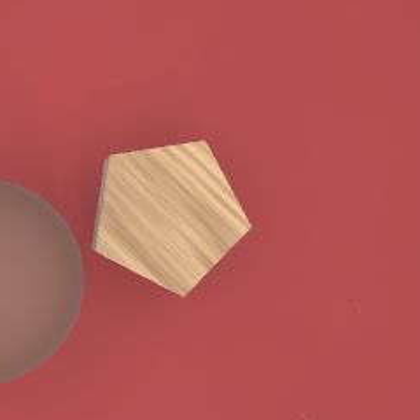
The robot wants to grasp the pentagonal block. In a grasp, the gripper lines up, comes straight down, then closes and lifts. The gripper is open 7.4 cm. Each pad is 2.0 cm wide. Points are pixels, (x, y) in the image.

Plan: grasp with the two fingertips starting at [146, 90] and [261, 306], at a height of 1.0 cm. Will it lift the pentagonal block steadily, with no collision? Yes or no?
Yes
